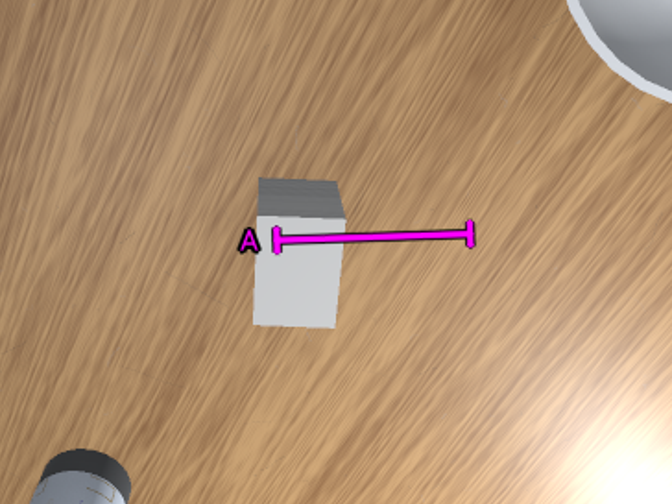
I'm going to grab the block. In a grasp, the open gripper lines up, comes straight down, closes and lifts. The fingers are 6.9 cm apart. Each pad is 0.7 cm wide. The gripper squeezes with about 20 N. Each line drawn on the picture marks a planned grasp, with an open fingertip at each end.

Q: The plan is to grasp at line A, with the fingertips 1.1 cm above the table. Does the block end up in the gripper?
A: No
